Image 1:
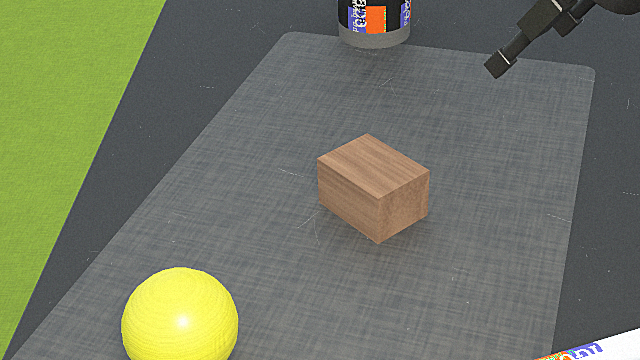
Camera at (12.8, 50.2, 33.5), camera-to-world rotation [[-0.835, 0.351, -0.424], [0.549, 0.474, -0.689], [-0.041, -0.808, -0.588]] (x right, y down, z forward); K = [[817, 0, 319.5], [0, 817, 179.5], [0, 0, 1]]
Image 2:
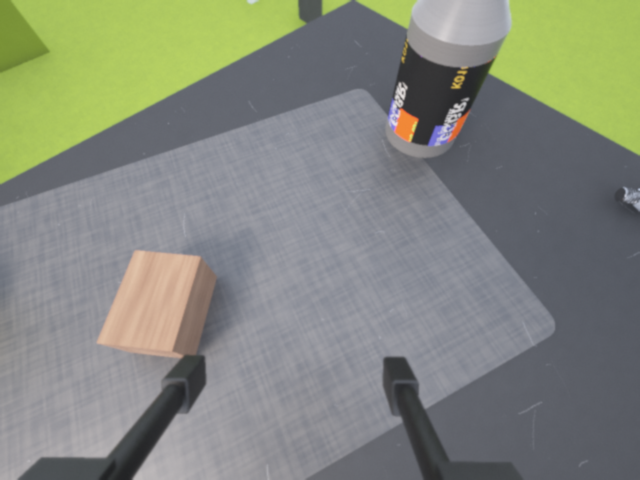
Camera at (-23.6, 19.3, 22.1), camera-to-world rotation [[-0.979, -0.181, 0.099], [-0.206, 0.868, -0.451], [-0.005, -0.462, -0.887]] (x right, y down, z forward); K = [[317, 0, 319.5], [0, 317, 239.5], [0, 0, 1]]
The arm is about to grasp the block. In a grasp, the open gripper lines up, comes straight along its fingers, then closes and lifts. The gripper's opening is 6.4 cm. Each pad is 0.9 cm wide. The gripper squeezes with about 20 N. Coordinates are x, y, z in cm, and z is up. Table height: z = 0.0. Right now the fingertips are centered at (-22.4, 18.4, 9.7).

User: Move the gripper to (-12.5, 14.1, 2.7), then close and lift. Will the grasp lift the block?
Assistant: Yes
